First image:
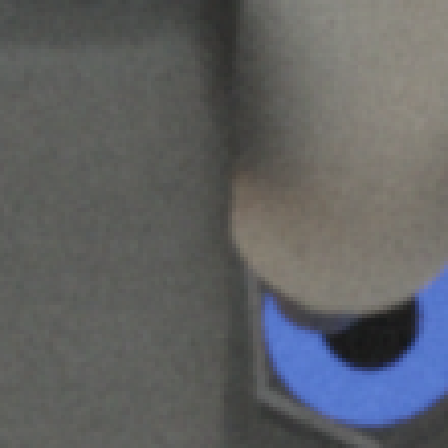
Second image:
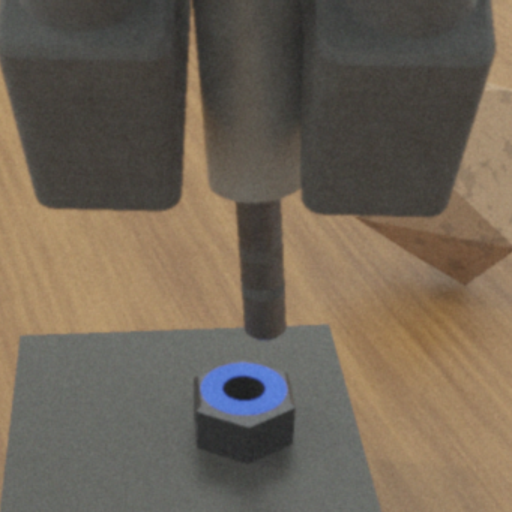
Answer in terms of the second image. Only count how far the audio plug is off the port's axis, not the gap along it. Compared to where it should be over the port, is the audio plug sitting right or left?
right
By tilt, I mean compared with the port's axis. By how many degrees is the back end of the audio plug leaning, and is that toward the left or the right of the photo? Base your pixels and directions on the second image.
5°, toward the left.
